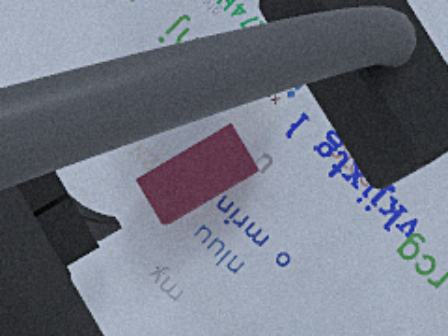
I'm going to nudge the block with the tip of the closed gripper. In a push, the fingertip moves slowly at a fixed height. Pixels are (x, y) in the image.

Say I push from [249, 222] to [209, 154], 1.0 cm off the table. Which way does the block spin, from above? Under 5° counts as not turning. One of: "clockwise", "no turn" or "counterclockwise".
counterclockwise
